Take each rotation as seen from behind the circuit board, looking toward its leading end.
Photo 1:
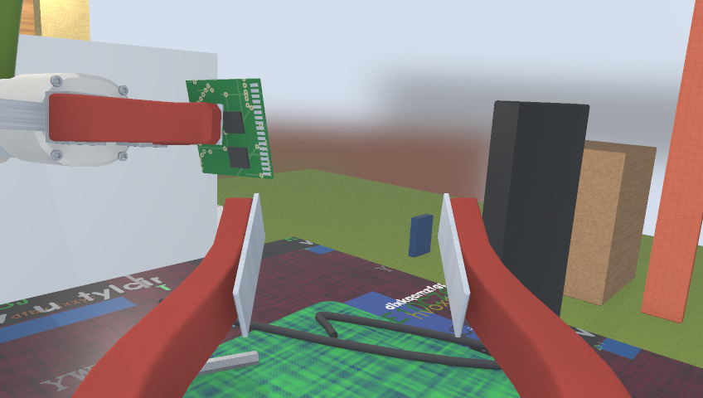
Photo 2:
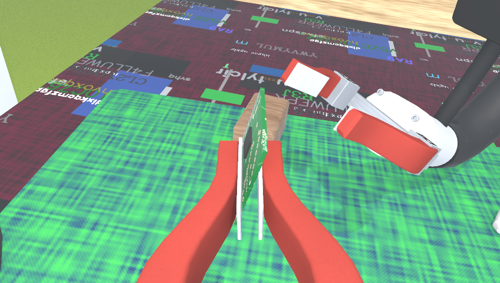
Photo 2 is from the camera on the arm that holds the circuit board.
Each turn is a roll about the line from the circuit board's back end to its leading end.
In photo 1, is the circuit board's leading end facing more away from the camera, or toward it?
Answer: Toward
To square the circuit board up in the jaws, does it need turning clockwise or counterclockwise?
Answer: Counterclockwise
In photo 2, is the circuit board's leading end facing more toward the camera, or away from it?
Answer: Away
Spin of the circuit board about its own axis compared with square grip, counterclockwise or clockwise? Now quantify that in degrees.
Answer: Clockwise, 16°
